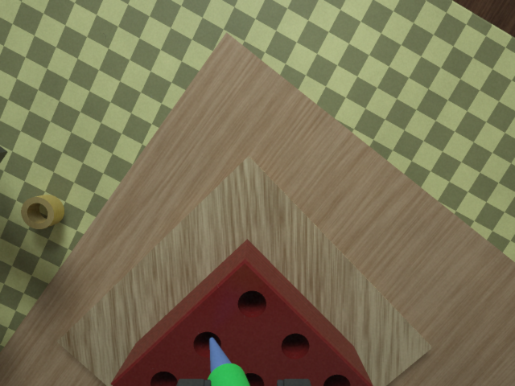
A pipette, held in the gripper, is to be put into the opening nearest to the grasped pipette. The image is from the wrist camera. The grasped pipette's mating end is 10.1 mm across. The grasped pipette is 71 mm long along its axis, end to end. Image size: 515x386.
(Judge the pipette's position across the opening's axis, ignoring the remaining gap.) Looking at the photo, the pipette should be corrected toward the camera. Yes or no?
No
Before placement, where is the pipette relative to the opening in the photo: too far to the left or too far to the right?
It's too far to the right.
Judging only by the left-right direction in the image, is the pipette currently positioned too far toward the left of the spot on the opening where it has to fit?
No
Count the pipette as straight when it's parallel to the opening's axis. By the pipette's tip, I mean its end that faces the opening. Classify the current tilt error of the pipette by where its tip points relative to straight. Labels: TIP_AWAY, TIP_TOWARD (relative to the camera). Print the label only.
TIP_AWAY
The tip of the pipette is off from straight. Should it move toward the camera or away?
toward
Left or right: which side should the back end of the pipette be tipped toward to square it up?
Left
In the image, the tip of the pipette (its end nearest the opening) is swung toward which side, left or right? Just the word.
left
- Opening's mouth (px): [207, 344]
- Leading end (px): [211, 339]
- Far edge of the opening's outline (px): [204, 357]
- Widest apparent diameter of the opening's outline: 28 px
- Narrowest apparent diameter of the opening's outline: 26 px
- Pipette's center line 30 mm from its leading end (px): [225, 380]
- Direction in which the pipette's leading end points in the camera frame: [-0.29, -0.03, 0.96]
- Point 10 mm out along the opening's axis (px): [203, 359]
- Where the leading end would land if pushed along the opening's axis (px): [212, 334]
